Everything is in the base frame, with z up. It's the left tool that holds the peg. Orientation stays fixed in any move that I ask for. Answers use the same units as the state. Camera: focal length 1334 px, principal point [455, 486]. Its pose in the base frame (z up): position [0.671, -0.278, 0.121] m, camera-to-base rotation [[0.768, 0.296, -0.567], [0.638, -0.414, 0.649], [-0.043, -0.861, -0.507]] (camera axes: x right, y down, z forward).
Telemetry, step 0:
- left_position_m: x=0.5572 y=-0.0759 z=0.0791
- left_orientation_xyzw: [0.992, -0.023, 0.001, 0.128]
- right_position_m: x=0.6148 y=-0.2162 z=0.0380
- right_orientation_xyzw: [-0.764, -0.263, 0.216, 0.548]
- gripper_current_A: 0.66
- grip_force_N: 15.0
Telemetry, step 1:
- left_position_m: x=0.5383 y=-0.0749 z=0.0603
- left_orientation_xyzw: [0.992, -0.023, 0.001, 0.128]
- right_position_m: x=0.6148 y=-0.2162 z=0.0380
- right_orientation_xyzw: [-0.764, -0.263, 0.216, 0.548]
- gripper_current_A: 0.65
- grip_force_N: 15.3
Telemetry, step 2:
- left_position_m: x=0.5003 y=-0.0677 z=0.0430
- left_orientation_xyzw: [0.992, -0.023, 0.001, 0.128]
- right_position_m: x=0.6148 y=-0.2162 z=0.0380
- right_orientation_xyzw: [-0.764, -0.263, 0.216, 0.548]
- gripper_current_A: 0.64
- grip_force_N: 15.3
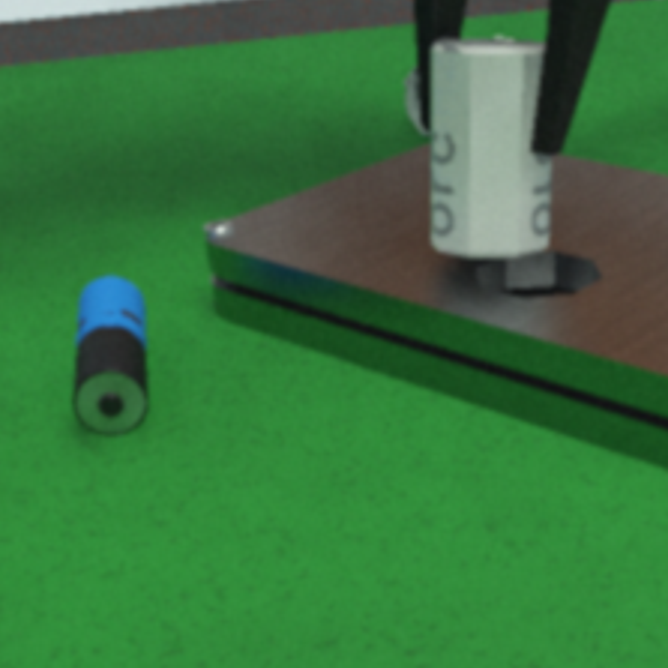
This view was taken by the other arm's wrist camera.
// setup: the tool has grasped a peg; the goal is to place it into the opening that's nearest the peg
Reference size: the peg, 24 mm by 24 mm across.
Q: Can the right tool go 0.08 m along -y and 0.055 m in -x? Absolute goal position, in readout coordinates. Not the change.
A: x=0.5598 y=-0.2962 z=0.0380
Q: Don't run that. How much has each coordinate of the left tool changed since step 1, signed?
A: x=-0.0380 y=0.0072 z=-0.0173
